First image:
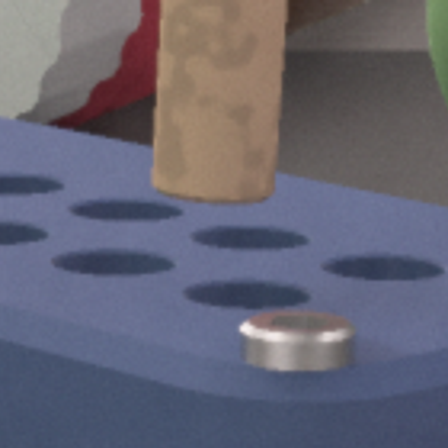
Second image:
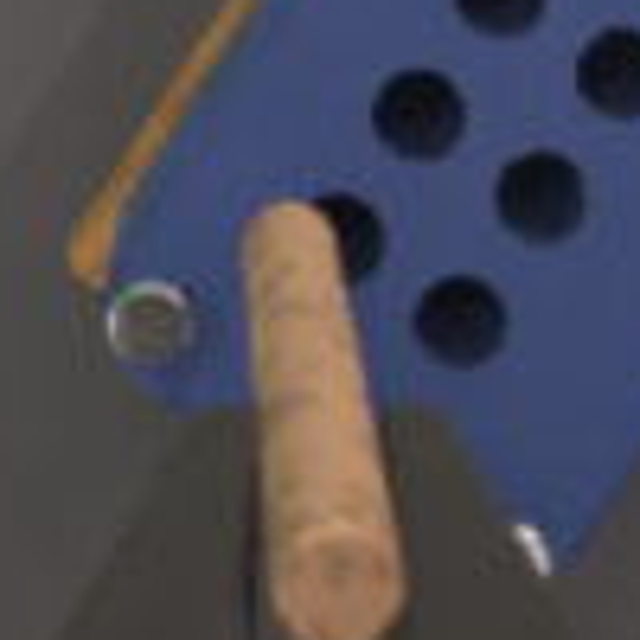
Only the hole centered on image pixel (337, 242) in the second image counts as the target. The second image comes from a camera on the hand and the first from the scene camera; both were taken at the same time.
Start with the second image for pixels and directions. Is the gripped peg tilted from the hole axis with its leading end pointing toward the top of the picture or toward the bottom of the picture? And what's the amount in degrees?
3 deg up
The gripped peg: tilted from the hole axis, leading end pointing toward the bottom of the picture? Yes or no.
no
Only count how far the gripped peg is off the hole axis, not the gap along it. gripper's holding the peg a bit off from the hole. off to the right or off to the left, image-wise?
to the left
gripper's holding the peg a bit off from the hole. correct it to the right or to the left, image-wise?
to the right
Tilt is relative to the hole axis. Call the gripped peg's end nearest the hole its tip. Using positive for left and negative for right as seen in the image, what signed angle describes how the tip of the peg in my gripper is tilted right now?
2°
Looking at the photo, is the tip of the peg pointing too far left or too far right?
It's pointing too far left.
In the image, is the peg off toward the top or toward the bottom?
Top
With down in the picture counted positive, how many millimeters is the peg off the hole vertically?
-1 mm
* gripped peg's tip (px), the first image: (212, 194)
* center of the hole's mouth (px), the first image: (248, 293)
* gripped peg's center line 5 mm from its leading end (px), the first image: (218, 109)
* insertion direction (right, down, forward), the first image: [-0.02, 0.94, 0.35]
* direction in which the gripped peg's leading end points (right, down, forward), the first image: [-0.07, 0.94, 0.33]
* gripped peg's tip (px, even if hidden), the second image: (288, 247)
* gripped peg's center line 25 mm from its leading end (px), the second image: (305, 362)
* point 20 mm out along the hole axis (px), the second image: (347, 315)
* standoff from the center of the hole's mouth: 7 mm
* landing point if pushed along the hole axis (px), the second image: (287, 225)
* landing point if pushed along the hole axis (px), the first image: (211, 306)
